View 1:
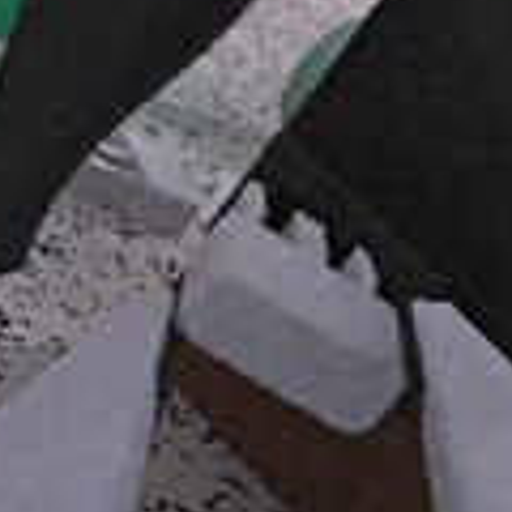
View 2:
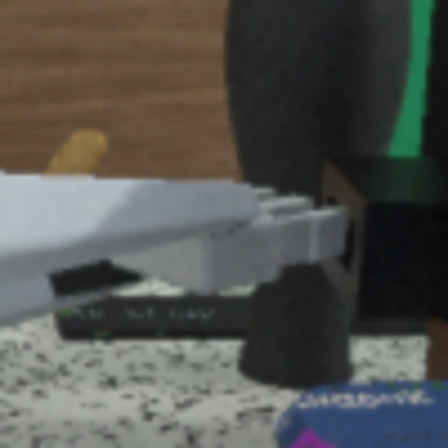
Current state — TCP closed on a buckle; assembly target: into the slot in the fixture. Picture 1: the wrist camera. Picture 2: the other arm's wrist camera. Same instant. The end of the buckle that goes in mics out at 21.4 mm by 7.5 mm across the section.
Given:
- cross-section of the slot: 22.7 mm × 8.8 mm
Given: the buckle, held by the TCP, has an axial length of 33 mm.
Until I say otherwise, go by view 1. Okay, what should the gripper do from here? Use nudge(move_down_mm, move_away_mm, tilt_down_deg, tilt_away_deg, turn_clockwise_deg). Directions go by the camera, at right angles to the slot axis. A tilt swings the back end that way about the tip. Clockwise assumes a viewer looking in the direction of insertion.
nudge(2.7, -0.4, -23, 25, 1)
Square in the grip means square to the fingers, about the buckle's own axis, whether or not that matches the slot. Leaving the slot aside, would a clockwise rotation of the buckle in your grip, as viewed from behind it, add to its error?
Yes
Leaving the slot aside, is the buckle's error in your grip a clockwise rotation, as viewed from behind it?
Yes
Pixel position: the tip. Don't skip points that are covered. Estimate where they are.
[295, 239]
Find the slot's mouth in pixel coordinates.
[317, 258]
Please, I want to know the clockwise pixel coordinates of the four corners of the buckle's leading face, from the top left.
[250, 179], [370, 255], [337, 296], [219, 223]
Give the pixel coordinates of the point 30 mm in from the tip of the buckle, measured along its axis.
[292, 345]
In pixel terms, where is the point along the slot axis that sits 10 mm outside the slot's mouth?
[283, 261]
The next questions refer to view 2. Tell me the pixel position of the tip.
[304, 219]
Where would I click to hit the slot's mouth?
[339, 233]
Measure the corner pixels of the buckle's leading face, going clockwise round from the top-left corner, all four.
[266, 186], [347, 209], [344, 254], [264, 229]
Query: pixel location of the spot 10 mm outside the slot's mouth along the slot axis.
[280, 232]
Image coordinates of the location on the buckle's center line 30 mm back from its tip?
[165, 245]
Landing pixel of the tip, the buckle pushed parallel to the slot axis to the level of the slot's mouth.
[337, 220]
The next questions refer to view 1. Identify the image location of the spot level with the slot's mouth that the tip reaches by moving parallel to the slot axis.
[313, 238]
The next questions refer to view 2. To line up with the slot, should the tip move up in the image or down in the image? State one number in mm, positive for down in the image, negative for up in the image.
2.2
